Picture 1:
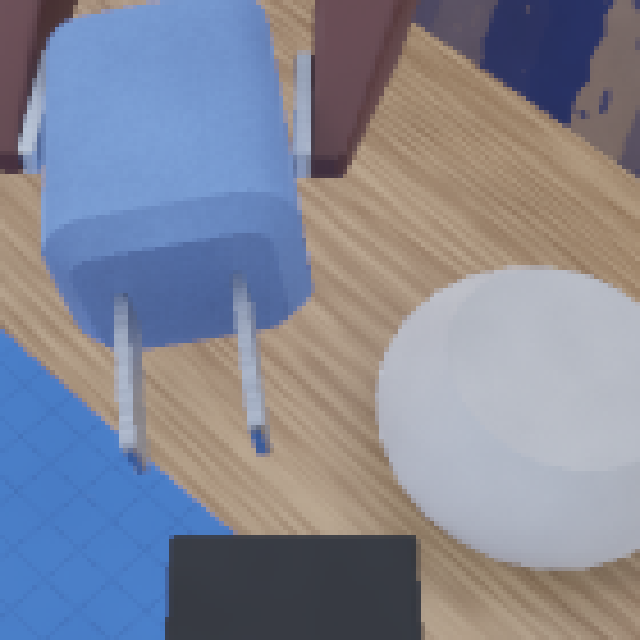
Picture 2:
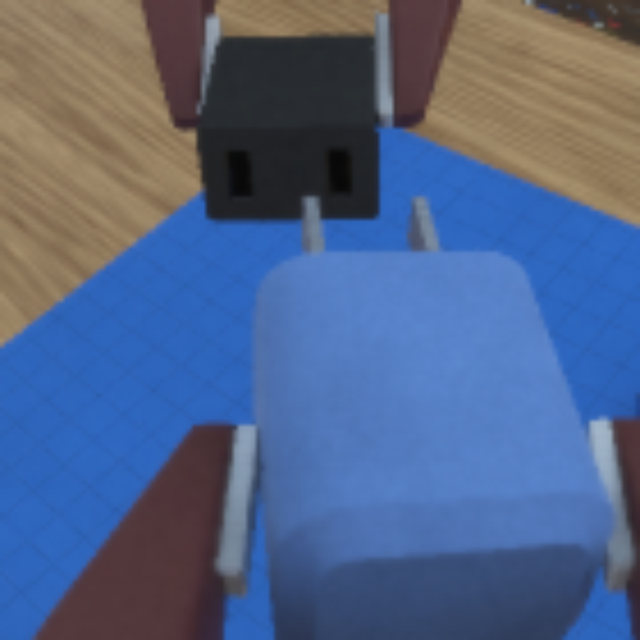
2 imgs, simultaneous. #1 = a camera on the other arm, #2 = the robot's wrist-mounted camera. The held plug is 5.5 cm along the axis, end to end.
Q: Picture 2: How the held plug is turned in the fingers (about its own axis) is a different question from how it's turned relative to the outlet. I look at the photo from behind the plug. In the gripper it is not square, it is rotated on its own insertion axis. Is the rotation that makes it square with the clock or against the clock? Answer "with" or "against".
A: against
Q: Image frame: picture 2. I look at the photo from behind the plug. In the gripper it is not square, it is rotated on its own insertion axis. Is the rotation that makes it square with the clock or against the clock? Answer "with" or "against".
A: against
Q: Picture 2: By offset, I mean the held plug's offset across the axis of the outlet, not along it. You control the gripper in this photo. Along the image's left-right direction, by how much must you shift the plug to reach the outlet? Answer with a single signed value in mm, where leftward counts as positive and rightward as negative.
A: +9 mm
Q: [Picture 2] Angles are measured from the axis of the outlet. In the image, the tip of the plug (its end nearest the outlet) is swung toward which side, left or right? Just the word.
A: left
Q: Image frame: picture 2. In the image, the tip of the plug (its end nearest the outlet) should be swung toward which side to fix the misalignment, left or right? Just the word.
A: right
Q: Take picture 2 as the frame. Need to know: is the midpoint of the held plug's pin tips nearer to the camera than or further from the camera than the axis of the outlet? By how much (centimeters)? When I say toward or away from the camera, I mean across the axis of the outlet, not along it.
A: Nearer, 0.3 cm
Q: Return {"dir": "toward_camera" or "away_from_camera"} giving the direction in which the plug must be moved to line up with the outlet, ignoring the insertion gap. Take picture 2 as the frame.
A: {"dir": "away_from_camera"}
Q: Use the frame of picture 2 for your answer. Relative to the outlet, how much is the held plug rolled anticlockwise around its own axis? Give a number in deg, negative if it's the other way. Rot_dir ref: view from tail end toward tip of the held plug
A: -7
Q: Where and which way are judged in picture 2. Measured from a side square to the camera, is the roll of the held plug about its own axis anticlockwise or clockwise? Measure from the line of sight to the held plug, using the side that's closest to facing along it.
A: Clockwise
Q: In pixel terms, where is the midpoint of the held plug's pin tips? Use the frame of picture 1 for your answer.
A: (197, 453)
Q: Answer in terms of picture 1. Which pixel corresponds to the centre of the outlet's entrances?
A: (293, 563)
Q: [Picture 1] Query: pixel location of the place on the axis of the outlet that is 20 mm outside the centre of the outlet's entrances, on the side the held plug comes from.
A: (292, 383)
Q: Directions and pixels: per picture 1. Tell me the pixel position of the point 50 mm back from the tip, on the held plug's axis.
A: (167, 89)
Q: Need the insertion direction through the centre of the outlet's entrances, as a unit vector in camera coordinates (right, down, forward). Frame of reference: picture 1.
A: [0.01, 0.81, -0.59]
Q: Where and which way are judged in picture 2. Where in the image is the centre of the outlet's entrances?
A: (289, 175)
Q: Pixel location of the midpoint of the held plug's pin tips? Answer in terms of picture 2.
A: (362, 215)
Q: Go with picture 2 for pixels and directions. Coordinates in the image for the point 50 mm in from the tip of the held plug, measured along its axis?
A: (436, 564)
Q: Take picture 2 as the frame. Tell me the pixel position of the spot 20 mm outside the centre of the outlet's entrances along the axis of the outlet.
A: (279, 278)
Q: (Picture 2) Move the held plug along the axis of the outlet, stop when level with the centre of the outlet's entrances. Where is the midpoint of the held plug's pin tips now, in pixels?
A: (362, 162)
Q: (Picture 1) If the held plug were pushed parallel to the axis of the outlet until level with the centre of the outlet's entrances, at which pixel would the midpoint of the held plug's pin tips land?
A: (193, 556)
